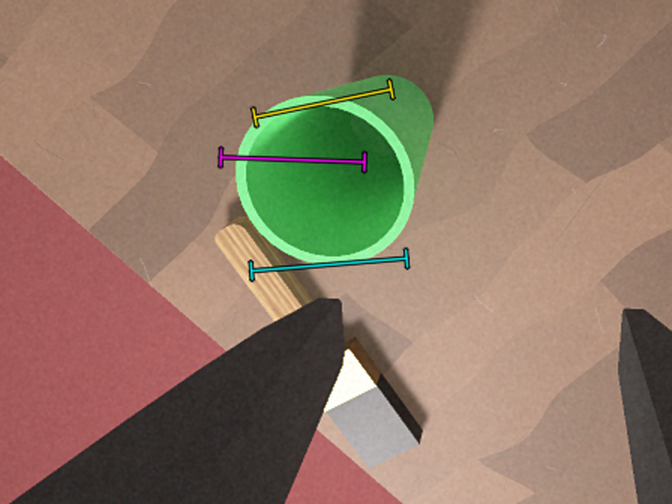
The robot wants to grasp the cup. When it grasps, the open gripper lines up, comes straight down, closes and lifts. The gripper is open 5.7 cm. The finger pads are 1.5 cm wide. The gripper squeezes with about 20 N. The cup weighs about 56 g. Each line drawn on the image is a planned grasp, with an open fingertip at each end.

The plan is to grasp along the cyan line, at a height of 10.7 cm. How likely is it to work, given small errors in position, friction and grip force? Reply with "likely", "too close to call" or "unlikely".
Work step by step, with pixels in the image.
Open fingertips: (251, 270) and (406, 258)
Way in: clear.
Between the pads: nothing. They close 0.4 cm short of it.
Answer: unlikely
